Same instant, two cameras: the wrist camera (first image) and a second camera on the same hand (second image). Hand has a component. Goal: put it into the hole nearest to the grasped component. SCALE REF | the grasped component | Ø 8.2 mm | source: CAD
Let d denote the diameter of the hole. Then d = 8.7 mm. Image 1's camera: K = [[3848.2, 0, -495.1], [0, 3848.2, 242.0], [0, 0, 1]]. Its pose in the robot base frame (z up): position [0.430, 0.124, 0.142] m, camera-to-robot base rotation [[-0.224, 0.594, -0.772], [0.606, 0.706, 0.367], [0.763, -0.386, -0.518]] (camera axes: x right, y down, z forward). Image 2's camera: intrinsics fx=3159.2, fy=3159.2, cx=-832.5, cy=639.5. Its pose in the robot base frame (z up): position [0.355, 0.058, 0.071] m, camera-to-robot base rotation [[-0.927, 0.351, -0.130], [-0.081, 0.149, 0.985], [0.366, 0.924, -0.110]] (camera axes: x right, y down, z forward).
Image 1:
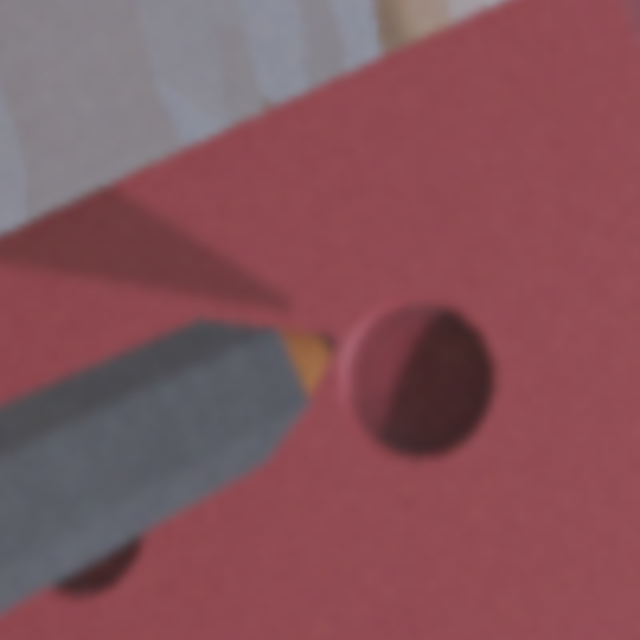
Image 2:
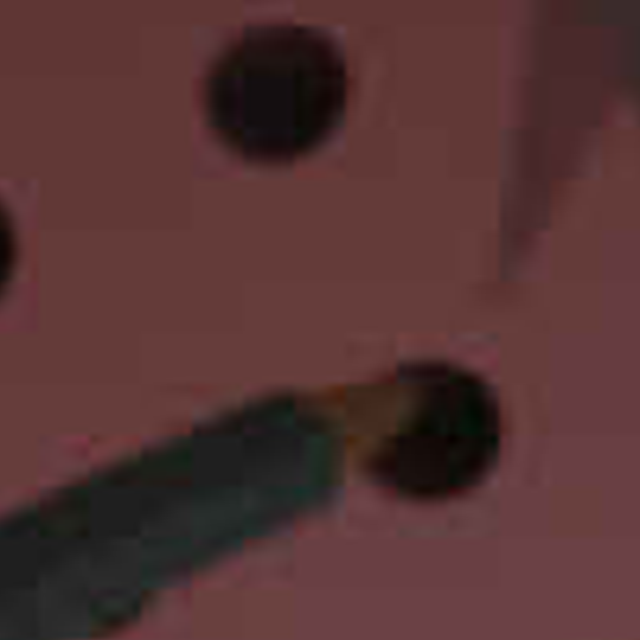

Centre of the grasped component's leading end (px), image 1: [329, 342]
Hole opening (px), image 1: [416, 379]
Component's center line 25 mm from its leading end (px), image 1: [196, 408]
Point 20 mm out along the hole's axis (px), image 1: [262, 353]
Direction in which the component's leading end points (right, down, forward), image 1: [0.46, -0.11, 0.88]
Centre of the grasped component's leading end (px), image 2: [434, 381]
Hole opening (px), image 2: [426, 429]
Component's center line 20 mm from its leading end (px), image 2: [266, 462]
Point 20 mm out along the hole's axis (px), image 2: [332, 458]
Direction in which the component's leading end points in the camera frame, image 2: [0.72, -0.28, 0.63]
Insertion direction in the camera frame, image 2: [0.58, -0.14, 0.80]
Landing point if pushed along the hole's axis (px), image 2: [454, 375]
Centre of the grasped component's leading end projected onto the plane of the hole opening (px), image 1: [364, 349]

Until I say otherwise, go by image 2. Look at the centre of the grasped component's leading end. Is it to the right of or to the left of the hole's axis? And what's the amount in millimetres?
Right, 1.4 mm

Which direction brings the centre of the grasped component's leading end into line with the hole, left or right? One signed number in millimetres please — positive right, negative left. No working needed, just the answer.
-1.4

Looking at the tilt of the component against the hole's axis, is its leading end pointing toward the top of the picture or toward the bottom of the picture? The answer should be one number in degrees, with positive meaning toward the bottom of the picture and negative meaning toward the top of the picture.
-9.8

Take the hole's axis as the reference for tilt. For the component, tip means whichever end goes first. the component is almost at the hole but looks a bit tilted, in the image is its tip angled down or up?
its tip is angled up.

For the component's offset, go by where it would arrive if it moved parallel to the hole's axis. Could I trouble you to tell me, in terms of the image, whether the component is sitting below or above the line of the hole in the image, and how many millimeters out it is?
Above, 3.3 mm

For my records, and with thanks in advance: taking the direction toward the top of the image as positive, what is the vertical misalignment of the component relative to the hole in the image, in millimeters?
+3.3 mm

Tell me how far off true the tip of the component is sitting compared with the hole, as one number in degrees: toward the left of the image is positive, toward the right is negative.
-11.2°

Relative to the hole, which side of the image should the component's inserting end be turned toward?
Left

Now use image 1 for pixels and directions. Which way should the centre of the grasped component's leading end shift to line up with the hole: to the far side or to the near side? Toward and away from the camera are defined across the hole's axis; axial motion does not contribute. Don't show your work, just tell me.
Near side

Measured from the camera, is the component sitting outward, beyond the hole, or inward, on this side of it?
Outward

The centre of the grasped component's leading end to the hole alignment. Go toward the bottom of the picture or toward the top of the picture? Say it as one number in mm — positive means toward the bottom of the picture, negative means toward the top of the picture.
1.2
